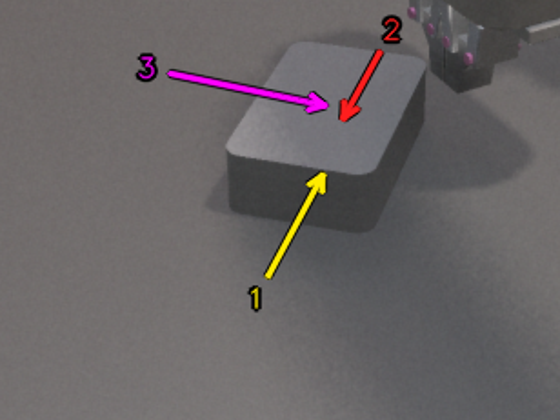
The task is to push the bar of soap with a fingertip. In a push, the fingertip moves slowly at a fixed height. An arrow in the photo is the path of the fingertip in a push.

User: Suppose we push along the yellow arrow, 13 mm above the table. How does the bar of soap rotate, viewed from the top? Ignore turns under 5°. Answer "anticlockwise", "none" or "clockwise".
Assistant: none
